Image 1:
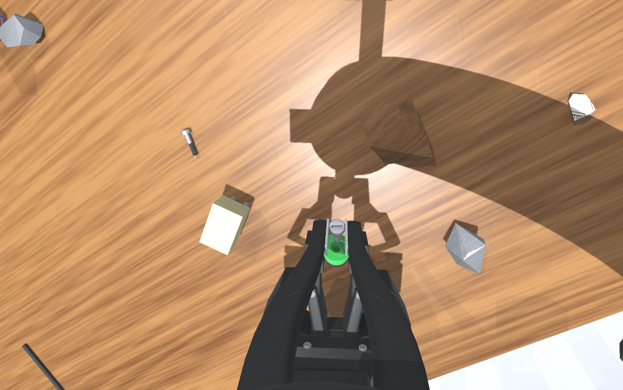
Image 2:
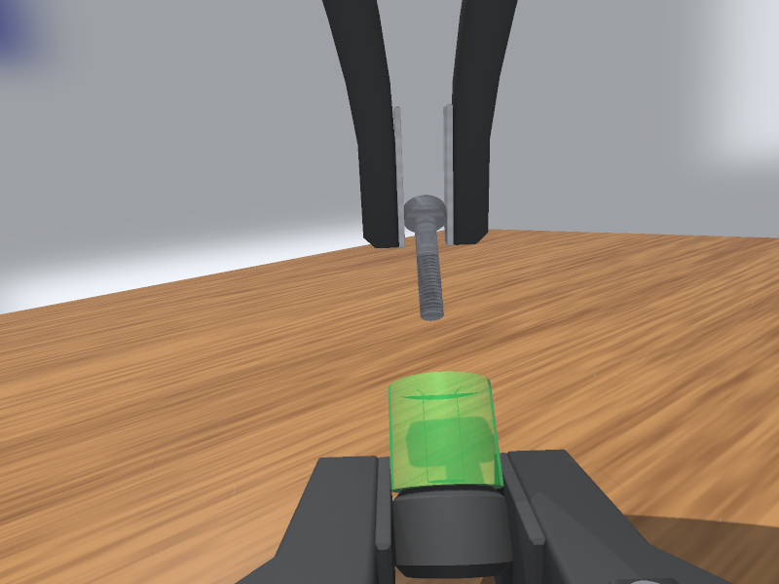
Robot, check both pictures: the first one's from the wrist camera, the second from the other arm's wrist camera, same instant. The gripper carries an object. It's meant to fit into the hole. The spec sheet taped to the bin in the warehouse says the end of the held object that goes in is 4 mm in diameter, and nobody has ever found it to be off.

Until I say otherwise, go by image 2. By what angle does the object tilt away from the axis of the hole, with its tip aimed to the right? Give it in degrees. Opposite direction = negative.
0
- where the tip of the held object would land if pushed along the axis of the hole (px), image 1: (336, 243)
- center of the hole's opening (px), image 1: (336, 246)
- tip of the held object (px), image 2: (432, 316)
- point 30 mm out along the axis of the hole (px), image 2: (426, 219)
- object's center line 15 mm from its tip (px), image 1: (336, 230)
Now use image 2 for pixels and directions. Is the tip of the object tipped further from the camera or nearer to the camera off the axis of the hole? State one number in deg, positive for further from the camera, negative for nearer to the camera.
0
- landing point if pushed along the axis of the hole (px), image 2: (437, 390)
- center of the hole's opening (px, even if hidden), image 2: (438, 386)
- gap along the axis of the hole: 0.0122 m
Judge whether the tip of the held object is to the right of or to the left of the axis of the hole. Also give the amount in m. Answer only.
0.0002 m left
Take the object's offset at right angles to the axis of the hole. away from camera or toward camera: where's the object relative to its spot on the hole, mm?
away from camera, 1.9 mm
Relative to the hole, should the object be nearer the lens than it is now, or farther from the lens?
Nearer
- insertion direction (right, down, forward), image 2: [0.03, 0.89, -0.45]
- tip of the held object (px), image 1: (336, 238)
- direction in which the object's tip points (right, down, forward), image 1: [0.06, 0.35, 0.93]
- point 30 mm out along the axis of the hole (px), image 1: (336, 233)
